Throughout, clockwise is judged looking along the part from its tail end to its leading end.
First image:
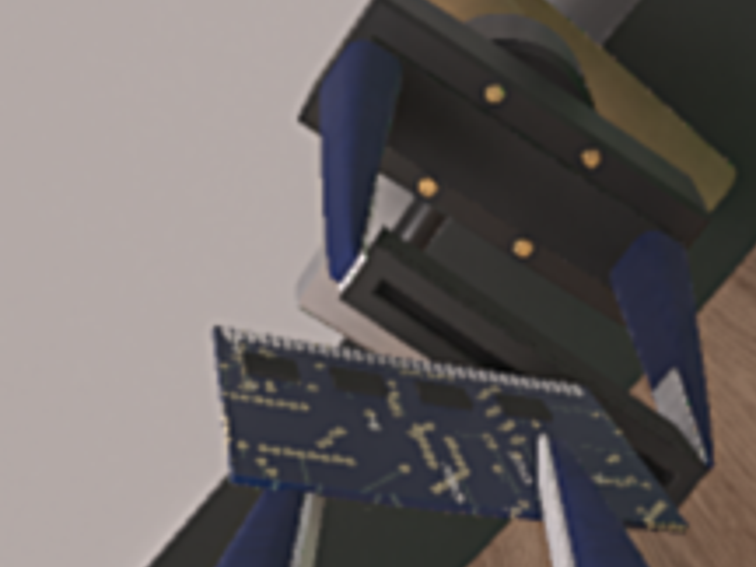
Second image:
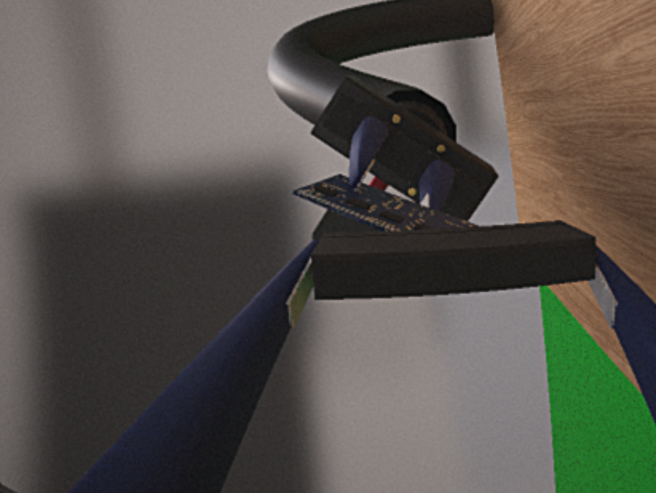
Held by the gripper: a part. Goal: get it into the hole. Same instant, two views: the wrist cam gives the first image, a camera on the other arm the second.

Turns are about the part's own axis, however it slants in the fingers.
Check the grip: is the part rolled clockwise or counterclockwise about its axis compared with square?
Clockwise
